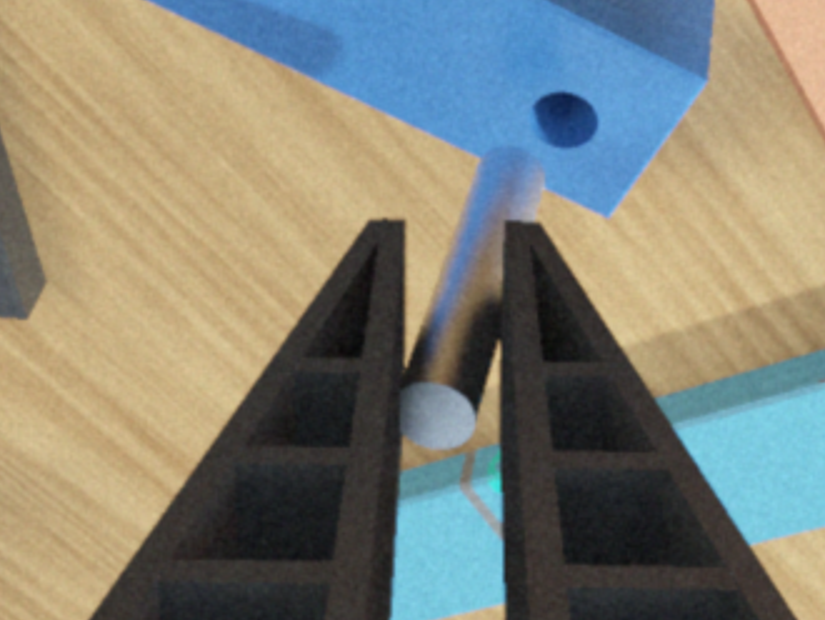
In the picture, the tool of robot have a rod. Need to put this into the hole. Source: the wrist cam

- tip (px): (510, 176)
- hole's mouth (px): (563, 120)
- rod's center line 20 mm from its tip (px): (470, 301)
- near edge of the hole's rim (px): (569, 92)
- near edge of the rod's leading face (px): (516, 146)
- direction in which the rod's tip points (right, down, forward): [0.18, -0.59, 0.79]
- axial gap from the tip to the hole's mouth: 9.2 mm
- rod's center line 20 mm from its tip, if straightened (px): (478, 324)
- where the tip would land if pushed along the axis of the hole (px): (523, 117)

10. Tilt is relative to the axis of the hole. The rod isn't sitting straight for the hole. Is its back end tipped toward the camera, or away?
Toward

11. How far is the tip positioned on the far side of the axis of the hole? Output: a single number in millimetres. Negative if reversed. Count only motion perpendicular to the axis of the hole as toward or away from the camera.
+0.6

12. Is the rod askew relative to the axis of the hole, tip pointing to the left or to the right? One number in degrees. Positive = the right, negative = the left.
+3

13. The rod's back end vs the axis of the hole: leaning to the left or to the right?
left
